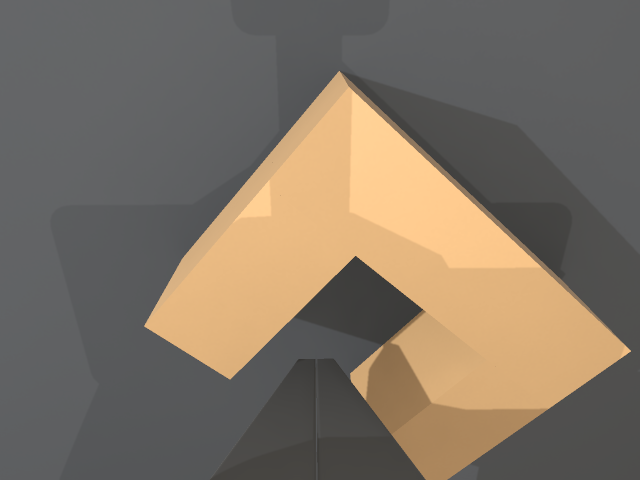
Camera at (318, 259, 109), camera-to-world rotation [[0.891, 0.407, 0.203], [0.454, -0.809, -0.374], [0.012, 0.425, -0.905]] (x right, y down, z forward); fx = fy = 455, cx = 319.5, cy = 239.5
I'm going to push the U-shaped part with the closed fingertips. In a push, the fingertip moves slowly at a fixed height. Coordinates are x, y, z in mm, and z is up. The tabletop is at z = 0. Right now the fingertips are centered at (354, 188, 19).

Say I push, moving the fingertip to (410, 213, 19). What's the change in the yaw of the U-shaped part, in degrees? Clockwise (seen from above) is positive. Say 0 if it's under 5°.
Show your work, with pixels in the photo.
The push goes from (316, 370) to (551, 378).
In the photo, it goes mostly right.
The center of mass is at (397, 286). Projected to the push's height, it's at (399, 294).
The push's line passes below the center of mass.
Pushing right, below the center of mass, turns it counterclockwise.
Answer: -43

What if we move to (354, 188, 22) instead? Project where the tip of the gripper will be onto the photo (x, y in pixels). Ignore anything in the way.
(316, 379)

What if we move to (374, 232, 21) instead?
(485, 271)

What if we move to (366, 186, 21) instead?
(355, 397)

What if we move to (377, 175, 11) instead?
(367, 410)
